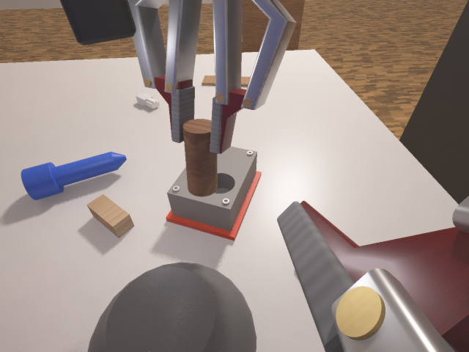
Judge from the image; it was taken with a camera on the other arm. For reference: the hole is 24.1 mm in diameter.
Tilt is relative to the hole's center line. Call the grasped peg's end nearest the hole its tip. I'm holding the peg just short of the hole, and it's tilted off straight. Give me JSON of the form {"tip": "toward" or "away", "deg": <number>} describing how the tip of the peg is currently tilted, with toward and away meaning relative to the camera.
{"tip": "toward", "deg": 7}
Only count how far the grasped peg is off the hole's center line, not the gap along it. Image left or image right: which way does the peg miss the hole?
Image left
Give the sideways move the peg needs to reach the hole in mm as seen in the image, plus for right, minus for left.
+13.7 mm
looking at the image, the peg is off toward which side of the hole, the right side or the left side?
the left side
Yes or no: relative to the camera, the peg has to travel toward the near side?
No
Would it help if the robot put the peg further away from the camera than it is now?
Yes
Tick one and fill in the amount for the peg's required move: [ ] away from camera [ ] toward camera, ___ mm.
Away from camera, 22.5 mm
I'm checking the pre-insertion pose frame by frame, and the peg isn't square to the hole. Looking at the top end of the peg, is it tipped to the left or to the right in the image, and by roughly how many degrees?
To the right, about 4°
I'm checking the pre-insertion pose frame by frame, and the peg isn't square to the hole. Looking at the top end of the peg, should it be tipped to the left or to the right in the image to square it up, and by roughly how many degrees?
To the left, about 4°
